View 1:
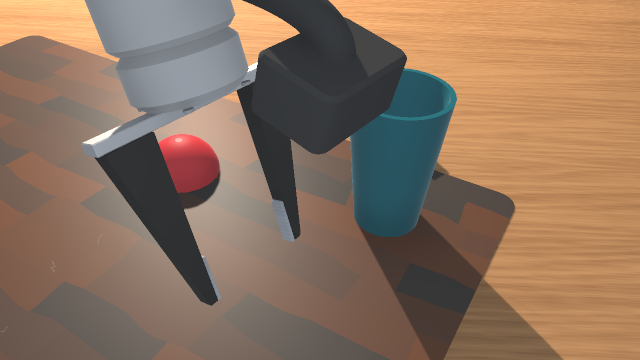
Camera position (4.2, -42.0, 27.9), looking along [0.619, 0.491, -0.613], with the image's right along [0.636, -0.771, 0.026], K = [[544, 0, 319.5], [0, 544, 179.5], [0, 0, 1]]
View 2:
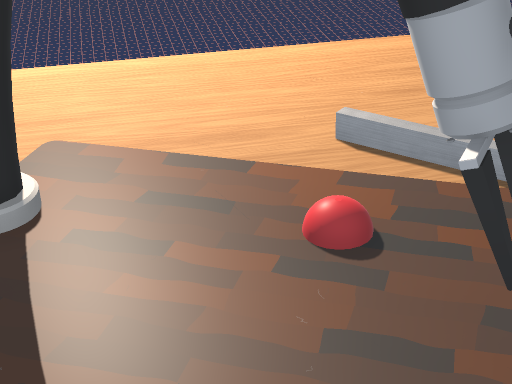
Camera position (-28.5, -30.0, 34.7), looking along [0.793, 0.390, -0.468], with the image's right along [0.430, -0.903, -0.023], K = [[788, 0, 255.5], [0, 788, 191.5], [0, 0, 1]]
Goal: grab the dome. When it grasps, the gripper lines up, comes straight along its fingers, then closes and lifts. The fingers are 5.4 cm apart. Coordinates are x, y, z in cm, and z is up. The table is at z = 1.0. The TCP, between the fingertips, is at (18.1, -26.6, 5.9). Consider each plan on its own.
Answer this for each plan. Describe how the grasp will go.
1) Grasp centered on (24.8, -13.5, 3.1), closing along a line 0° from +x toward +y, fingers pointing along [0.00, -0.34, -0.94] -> It slips out as the fingers close.
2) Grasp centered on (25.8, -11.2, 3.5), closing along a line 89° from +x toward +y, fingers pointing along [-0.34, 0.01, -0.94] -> It slips out of the fingers as they lift.
